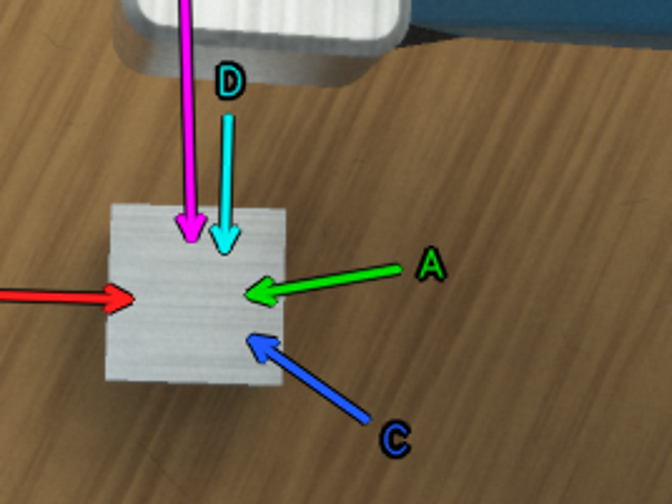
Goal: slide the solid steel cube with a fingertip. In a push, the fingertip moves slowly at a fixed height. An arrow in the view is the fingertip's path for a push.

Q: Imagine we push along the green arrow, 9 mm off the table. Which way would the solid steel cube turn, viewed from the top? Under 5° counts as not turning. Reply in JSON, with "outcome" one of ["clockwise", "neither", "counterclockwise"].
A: {"outcome": "neither"}
